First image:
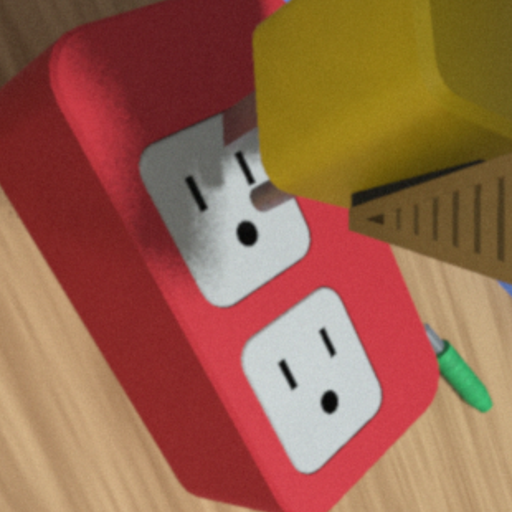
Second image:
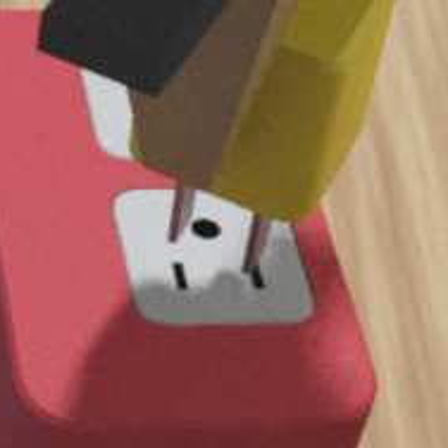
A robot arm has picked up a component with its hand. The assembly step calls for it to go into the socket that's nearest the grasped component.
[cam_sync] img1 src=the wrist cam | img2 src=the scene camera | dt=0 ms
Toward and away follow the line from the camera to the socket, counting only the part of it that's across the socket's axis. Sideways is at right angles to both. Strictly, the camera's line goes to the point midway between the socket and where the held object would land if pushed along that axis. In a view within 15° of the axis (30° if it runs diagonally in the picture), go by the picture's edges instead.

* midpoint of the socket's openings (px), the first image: (233, 205)
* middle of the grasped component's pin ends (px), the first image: (257, 168)
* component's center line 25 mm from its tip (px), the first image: (353, 113)
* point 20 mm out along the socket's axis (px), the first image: (300, 185)
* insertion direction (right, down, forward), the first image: [-0.70, 0.03, 0.72]
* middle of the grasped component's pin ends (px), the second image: (229, 224)
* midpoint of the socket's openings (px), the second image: (212, 253)
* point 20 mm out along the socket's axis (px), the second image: (235, 159)
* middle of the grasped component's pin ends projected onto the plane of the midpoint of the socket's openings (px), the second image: (216, 274)
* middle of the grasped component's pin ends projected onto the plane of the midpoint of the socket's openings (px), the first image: (222, 180)

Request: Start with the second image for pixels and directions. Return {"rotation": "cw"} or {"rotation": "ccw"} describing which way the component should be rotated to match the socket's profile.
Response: {"rotation": "ccw"}

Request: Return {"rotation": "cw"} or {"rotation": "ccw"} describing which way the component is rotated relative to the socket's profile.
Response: {"rotation": "cw"}

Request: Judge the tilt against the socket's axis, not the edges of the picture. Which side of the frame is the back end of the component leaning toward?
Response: Left

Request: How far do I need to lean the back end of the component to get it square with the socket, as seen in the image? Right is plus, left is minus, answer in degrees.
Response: 2°

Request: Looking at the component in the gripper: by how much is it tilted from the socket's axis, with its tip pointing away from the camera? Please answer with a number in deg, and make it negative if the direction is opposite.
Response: 8

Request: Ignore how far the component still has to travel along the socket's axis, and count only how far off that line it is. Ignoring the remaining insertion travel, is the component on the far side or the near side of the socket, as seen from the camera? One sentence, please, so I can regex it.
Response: It is on the near side.

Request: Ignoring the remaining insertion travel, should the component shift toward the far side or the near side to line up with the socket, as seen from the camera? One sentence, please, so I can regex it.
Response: It should shift toward the far side.
